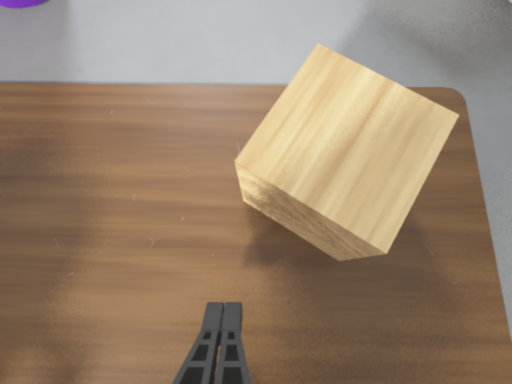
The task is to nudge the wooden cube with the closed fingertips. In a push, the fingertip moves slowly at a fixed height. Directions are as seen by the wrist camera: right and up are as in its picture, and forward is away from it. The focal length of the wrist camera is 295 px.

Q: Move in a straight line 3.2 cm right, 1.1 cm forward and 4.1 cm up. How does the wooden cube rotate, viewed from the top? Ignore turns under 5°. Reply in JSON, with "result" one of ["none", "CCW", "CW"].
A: {"result": "none"}

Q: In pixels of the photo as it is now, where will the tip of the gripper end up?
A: (302, 203)

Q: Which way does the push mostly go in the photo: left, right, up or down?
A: up

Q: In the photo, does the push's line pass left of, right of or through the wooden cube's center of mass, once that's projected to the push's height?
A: Through it
